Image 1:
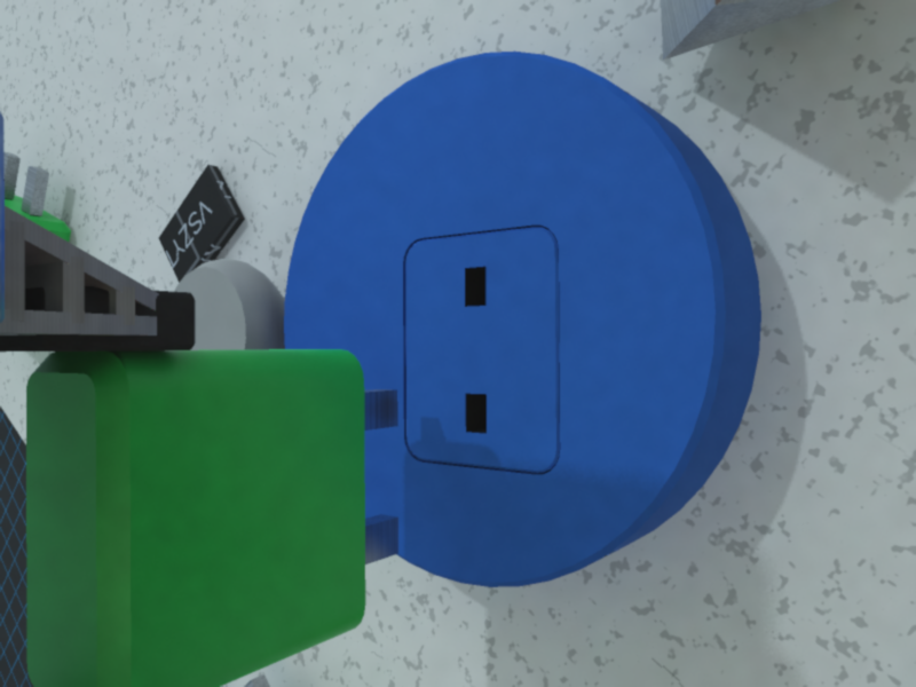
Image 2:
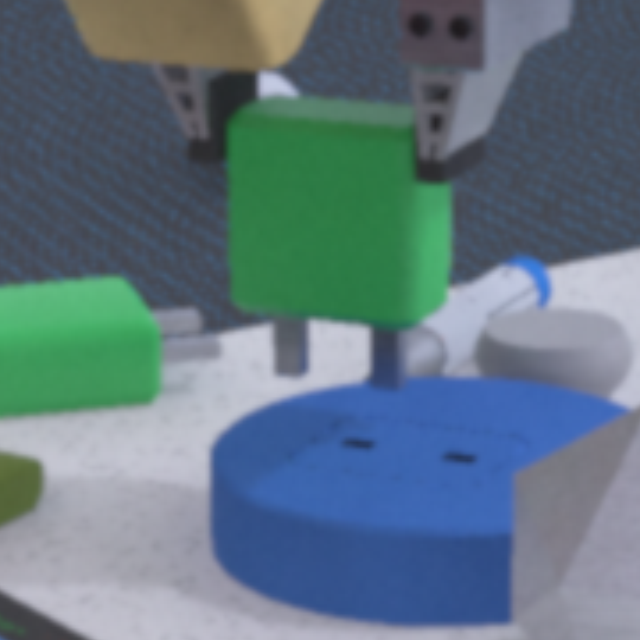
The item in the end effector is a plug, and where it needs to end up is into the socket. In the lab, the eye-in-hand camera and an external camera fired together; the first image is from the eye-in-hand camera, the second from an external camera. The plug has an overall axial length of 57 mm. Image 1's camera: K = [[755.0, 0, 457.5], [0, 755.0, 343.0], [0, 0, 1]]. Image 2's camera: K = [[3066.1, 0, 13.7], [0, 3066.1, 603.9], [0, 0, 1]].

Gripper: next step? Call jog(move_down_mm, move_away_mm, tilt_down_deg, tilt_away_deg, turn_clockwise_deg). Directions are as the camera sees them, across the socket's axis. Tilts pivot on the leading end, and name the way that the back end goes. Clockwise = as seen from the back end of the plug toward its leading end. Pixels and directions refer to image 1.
jog(-19.1, -15.2, 0, 0, 0)
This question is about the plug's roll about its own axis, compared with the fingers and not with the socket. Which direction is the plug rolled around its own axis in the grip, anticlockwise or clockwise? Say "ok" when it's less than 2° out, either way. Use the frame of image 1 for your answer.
ok
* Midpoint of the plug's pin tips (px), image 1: (391, 470)
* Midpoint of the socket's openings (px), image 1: (475, 349)
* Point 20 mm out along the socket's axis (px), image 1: (400, 350)
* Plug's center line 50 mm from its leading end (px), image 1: (117, 525)
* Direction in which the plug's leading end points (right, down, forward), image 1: [0.60, 0.00, 0.80]
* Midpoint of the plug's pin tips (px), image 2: (339, 381)
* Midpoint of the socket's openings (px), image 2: (408, 450)
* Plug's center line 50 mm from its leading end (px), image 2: (338, 144)
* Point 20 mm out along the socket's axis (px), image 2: (408, 355)
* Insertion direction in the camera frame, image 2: [0.05, 0.92, 0.38]
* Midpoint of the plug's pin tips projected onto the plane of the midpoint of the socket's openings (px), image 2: (339, 418)
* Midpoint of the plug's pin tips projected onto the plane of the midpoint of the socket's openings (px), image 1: (420, 464)
